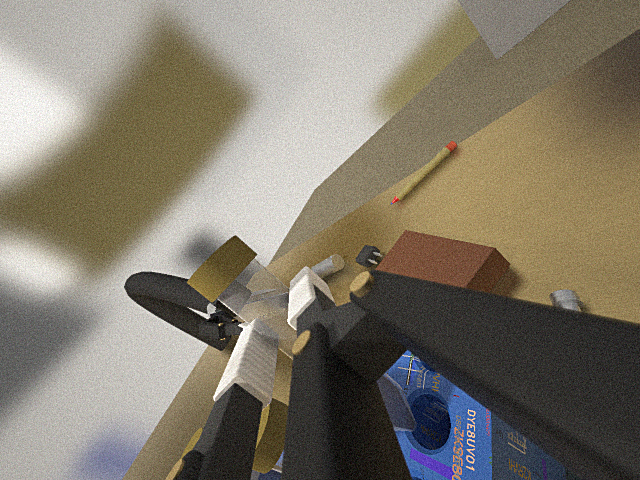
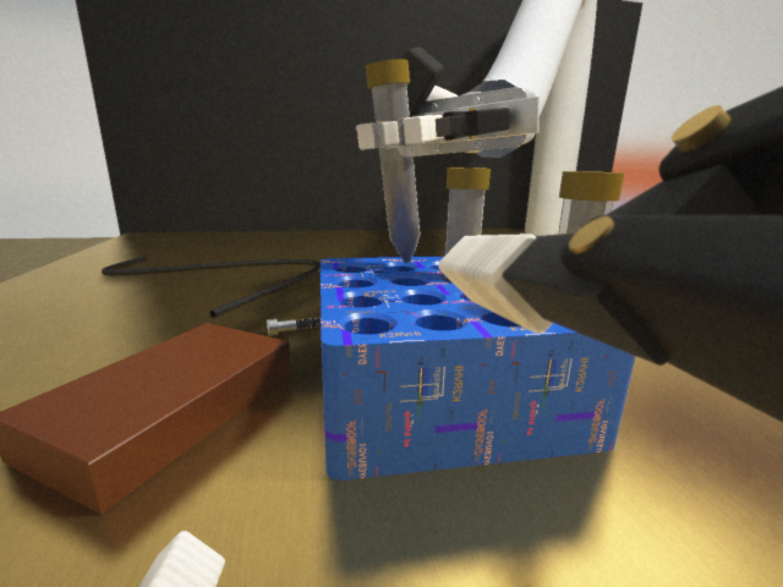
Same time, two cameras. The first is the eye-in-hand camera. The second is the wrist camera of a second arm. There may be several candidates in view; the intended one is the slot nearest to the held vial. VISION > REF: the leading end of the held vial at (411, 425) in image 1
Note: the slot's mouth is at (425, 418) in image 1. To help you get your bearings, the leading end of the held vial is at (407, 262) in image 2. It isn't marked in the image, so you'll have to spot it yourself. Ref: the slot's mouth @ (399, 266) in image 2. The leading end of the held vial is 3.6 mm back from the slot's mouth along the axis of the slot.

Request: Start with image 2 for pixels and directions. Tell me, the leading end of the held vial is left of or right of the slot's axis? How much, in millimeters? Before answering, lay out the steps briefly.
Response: Tip at (407, 262), slot at (399, 266)
Gap along the axis ≈ 3.6 mm
Pushed straight in, it lands at (407, 267)
Its miss has a component of 8.2 px right
Scale that way ≈ 1.56 px/mm
Offset = 8.2 / 1.56 = 5.3 mm
Final answer: Right, 5.3 mm

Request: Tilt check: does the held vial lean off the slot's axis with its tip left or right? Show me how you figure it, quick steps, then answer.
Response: Tip at (407, 262)
50 mm back along its center line: (399, 181)
If it were straight, that would be at (410, 180)
The difference has a component of 11.3 px left
At about 1.69 px/mm, that's 11.3 / 1.69 = 6.7 mm
Its tail end leans asin(6.7 / 50) = 8° that way, so its tip points right
Final answer: Right

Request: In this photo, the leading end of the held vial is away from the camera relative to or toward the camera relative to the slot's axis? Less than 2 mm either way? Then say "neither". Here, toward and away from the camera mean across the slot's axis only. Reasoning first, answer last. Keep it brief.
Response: Image 2: tip at (407, 262), slot at (399, 266)
Image 1: tip at (411, 425), slot at (425, 418)
Let g be the gap along the axis, d the offset away from image 2's camera, and s the offset to the right in image 2
s ≈ 5.3 mm
In image 2 it looks 2.9 mm out along the axis: 0.97 g + 0.25 d = 2.9
In image 1 it looks 4.3 mm out along the axis: 0.59 g - 0.81 d + 0.03 s = 4.3
Solving: g = 3.6 mm, d = -2.5 mm
Final answer: Toward

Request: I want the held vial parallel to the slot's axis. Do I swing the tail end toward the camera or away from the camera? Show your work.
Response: If it were straight, the held vial would be seen about 76° from end-on
It's seen about 72° from end-on
Its tail end leans 76 - 72 = 4° toward the camera, so its tip points away from the camera
Final answer: Away
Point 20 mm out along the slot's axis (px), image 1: (395, 400)
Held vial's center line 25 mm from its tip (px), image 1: (373, 393)
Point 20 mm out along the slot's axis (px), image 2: (400, 235)
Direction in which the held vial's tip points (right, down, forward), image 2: [0.12, 0.92, 0.37]
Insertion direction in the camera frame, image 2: [-0.02, 0.95, 0.31]
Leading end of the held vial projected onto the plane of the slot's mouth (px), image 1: (417, 427)
